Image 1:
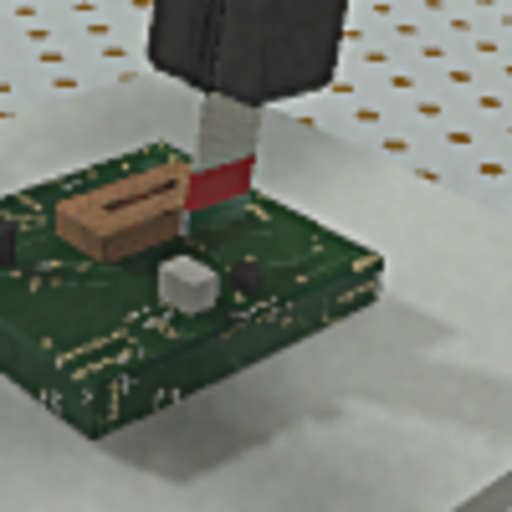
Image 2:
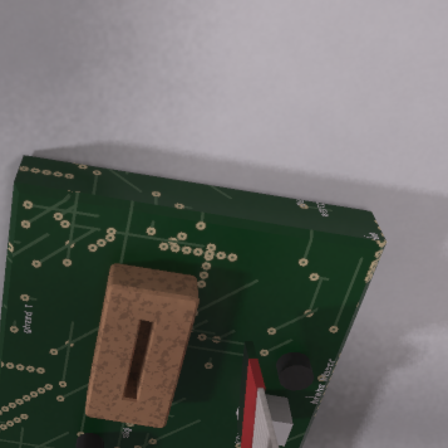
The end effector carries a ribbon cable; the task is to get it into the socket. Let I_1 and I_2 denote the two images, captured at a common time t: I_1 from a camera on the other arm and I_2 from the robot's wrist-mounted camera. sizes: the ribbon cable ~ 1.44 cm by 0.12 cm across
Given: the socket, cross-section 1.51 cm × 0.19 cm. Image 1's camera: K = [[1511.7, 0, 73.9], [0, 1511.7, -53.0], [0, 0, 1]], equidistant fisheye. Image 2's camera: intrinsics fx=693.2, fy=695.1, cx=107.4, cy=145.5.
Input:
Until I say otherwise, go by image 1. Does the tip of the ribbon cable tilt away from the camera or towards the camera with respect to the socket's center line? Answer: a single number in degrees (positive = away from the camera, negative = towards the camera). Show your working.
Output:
Tip at (212,225)
10 mm back along its center line: (224,162)
If it were straight, that would be at (216,165)
The difference has a component of 3.4 px away from the camera
At about 3.11 px/mm, that's 3.4 / 3.11 = 1.1 mm
Its tail end leans asin(1.1 / 10) = 6° that way, so its tip points towards the camera
=> -6

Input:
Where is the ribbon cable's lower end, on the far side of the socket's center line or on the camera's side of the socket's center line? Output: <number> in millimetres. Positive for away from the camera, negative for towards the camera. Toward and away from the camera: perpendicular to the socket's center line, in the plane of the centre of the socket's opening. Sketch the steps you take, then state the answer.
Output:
Image 1: tip at (212,225), socket at (143,195)
Image 2: tip at (244,384), socket at (138,362)
Let g be the gap along the axis, d the offset away from image 1's camera, and s the offset to the right in image 1
s ≈ 10.6 mm
In image 1 it looks -4.1 mm out along the axis: 0.88 g + 0.47 d - 0.01 s = -4.1
In image 2 it looks 2.3 mm out along the axis: 0.7 g - 0.56 d - 0.44 s = 2.3
Solving: g = 1.3 mm, d = -10.9 mm
=> -10.9

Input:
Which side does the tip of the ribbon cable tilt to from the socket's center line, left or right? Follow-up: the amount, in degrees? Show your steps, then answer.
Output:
Tip at (212,225)
10 mm back along its center line: (224,162)
If it were straight, that would be at (216,165)
The difference has a component of 7.8 px right
At about 6.9 px/mm, that's 7.8 / 6.9 = 1.1 mm
Its tail end leans asin(1.1 / 10) = 6° that way, so its tip points left
=> 6° left

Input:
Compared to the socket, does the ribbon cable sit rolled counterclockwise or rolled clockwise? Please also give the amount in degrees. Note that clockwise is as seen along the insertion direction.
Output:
8° counterclockwise

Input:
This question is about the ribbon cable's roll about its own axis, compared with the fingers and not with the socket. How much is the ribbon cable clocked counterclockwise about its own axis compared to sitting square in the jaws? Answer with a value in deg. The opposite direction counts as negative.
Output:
0
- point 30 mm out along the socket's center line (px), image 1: (150,13)
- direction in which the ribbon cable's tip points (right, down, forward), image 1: [-0.14, 0.97, 0.22]
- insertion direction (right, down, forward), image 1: [-0.02, 0.95, 0.32]
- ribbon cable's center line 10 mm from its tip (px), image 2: (256,435)
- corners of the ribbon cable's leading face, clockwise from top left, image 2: (244,340), (252,341), (245,426), (237,426)
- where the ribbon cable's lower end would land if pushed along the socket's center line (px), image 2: (243,378)
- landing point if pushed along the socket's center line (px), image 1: (212,232)
